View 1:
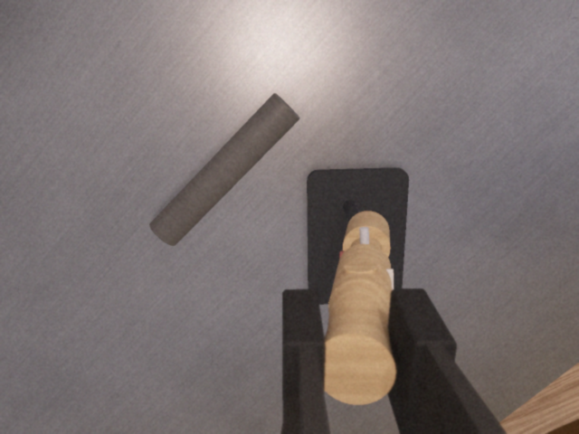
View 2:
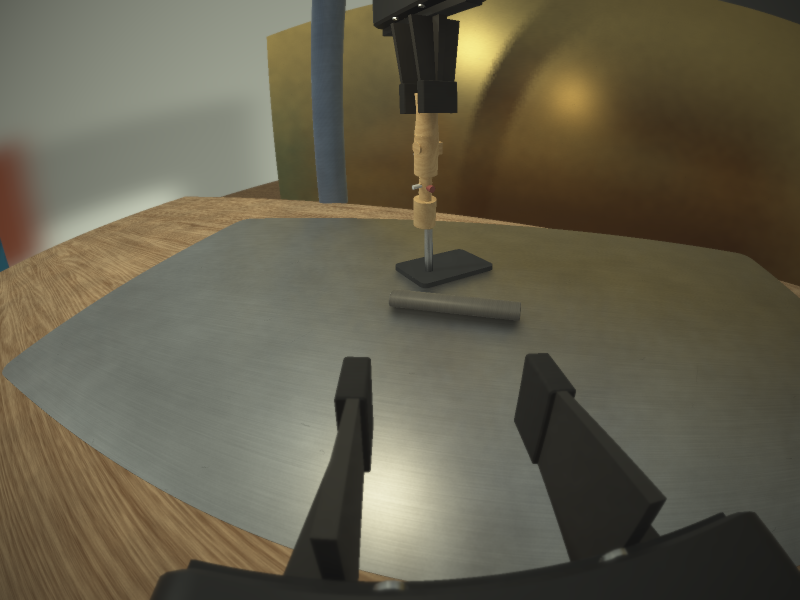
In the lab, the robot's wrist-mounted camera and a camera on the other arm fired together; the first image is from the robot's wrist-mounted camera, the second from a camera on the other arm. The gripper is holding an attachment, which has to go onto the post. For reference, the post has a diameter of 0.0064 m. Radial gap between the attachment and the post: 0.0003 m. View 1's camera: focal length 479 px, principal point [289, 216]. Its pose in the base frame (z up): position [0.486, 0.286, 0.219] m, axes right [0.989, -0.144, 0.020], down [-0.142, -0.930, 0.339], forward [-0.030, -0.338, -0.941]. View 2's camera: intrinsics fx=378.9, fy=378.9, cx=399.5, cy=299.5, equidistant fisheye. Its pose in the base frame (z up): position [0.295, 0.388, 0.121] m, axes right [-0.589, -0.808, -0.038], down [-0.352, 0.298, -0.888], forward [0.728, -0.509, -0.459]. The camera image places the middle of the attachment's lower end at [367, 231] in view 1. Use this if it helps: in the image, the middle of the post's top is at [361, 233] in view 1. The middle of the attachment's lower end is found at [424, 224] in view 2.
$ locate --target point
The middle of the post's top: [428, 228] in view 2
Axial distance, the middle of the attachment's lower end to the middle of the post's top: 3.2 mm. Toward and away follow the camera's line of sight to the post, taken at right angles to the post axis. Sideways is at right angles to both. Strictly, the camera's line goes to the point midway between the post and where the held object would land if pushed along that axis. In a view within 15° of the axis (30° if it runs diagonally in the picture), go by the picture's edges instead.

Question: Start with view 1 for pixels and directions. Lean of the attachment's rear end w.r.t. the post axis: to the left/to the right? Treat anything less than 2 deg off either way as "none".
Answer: Left

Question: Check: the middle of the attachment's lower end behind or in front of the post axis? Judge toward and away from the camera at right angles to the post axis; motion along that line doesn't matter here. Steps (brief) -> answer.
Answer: View 1: leading end at [367, 231], post at [361, 233]
View 2: leading end at [424, 224], post at [428, 228]
Let g be the gap along the axis, d the offset away from view 1's camera, and s the offset to the right in view 1
s ≈ 2.8 mm
In view 1 it looks 0.1 mm out along the axis: 0.4 g + 0.91 d - 0.02 s = 0.1
In view 2 it looks 3.2 mm out along the axis: 0.96 g + 0.24 d + 0.16 s = 3.2
Solving: g = 3.2 mm, d = -1.2 mm
So: In front

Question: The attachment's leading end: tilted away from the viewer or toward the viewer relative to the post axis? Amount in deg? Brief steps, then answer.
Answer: Leading end at [367, 231]
50 mm back along its center line: [363, 279]
If it were straight, that would be at [396, 291]
The difference has a component of 22.7 px toward the viewer
At about 2.93 px/mm, that's 22.7 / 2.93 = 7.7 mm
Its rear end leans asin(7.7 / 50) = 9° that way, so its leading end points away from the viewer
So: Away, 9 deg

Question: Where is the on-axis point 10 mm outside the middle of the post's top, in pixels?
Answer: [365, 243]

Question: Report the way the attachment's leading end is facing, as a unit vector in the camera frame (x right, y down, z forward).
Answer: [0.18, -0.26, 0.95]

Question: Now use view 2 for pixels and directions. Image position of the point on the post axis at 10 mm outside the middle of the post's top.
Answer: [428, 215]

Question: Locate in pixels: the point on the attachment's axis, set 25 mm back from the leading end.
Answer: [425, 194]

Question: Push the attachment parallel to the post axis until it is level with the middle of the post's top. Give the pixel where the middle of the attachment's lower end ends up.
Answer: [424, 228]

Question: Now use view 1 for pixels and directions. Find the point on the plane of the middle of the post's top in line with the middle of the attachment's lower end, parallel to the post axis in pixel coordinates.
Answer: [366, 228]
